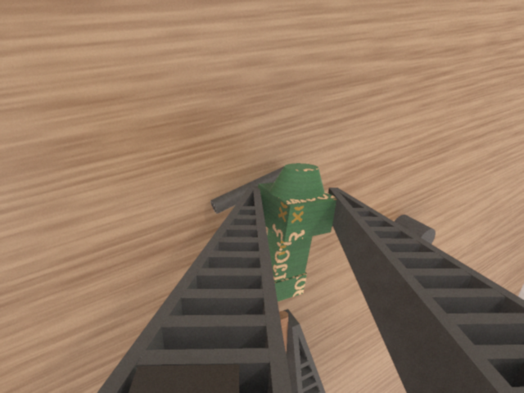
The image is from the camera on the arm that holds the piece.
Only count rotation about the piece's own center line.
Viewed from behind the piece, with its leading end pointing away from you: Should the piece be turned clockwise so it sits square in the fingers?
Yes
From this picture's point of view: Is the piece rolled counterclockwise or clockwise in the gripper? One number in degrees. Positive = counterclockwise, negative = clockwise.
+28
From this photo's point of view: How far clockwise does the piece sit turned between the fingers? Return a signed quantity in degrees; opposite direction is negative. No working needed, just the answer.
-28
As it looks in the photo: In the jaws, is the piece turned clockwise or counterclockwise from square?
Counterclockwise
